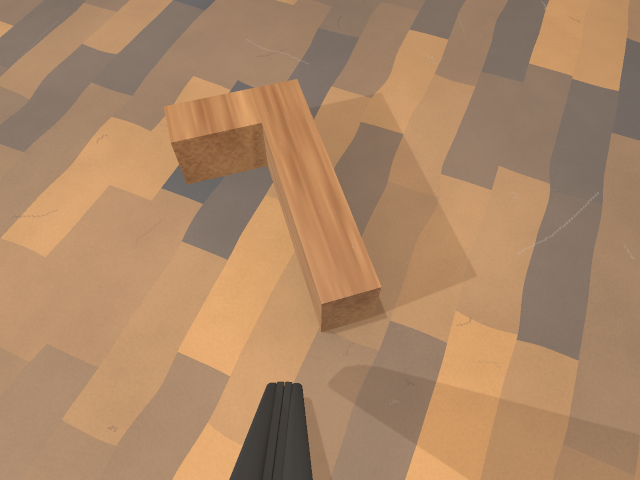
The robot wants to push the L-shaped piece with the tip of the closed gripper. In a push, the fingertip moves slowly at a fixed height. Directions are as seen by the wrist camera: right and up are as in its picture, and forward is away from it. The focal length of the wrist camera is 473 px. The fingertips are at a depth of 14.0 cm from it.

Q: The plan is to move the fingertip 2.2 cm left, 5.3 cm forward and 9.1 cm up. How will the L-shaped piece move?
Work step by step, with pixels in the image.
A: The push goes from [284, 389] to [239, 124].
In the image, it goes mostly up.
The center of mass is at [283, 179].
The push's line passes left of the center of mass.
Pushing up, left of the center of mass, turns it clockwise.
Answer: It slides, and turns clockwise by about 10° (seen from above).
